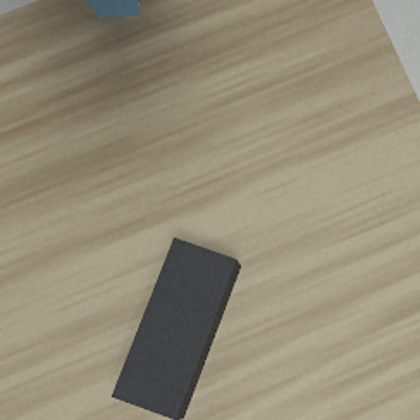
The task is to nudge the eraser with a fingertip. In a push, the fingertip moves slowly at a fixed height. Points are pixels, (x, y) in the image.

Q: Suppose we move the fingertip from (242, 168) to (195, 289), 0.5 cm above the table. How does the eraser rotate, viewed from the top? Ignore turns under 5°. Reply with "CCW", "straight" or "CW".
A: straight
